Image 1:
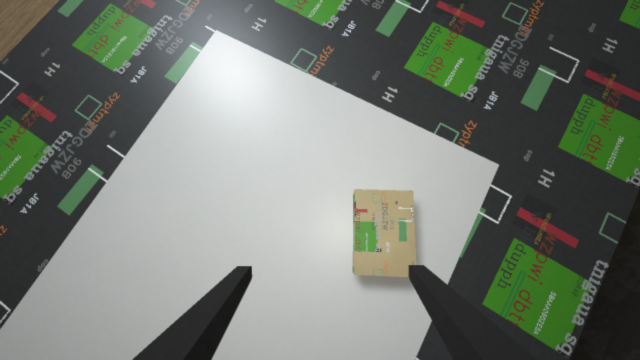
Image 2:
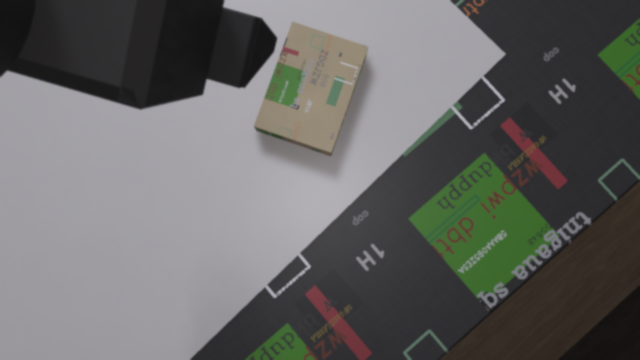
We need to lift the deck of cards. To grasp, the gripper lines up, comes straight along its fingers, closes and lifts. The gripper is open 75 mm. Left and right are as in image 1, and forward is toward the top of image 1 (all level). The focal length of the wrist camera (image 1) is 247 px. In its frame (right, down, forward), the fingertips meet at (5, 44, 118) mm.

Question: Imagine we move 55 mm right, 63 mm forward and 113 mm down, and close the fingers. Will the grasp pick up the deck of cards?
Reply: No.

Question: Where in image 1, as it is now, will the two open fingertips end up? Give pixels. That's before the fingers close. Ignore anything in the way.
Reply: (346, 184) and (424, 183)

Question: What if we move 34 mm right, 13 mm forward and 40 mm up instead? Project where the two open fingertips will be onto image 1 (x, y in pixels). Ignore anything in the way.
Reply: (320, 249) and (552, 247)

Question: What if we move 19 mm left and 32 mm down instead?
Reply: (237, 262) and (359, 261)
